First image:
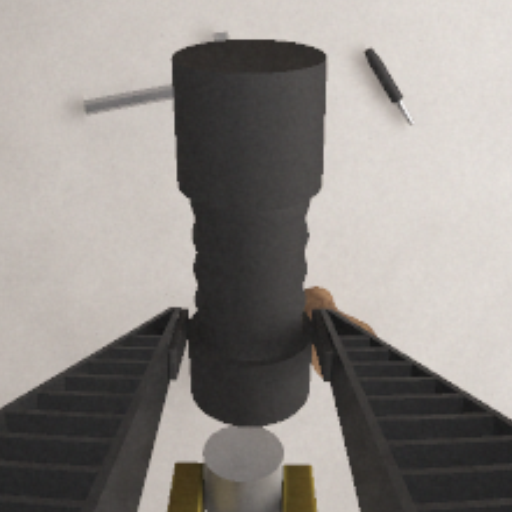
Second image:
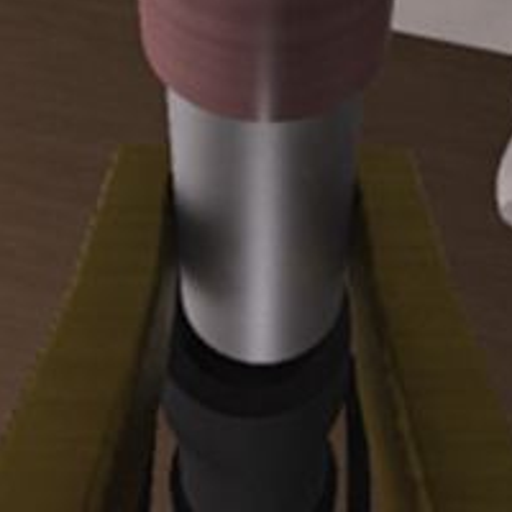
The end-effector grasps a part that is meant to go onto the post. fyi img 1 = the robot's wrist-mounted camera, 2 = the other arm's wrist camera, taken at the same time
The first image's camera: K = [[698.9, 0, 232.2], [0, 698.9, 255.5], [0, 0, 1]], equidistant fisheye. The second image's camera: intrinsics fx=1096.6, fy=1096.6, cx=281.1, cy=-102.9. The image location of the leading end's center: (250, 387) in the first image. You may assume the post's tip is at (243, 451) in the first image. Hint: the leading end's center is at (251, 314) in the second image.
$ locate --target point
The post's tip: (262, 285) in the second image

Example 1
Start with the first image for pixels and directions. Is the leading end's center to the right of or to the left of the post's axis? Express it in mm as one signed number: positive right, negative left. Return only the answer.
1.9
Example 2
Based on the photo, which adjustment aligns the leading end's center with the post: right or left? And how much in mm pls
left, 1.9 mm
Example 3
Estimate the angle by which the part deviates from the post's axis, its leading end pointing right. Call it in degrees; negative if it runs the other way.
0
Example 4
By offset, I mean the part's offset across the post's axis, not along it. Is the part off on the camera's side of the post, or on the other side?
the other side
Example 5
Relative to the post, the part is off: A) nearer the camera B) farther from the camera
B
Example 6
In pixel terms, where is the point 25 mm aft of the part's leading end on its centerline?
(250, 315)
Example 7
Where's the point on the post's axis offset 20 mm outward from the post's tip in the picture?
(243, 402)
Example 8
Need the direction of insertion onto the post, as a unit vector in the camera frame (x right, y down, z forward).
[0.01, 0.87, 0.50]
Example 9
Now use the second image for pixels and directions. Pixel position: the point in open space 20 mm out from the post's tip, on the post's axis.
(261, 350)
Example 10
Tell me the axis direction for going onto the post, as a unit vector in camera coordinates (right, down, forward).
[0.02, -0.76, -0.65]
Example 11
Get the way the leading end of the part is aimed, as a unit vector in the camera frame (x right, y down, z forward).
[0.01, -0.76, -0.65]
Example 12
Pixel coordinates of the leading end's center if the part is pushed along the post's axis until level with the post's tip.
(251, 247)
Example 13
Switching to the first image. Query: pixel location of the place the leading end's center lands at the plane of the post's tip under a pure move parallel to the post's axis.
(249, 437)
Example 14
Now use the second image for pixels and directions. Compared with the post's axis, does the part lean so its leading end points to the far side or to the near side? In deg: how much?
0 degrees
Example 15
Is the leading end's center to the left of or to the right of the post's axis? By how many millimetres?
left, 1.7 mm
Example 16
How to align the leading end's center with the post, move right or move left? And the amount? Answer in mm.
right, 1.7 mm
